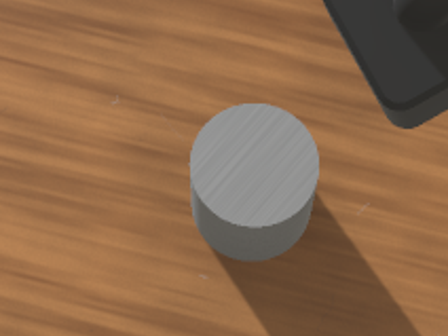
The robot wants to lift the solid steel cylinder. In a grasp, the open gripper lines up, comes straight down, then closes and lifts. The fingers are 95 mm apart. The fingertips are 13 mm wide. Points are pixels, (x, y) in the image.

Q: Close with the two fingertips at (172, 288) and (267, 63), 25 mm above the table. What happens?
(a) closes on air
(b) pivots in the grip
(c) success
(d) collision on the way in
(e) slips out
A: c
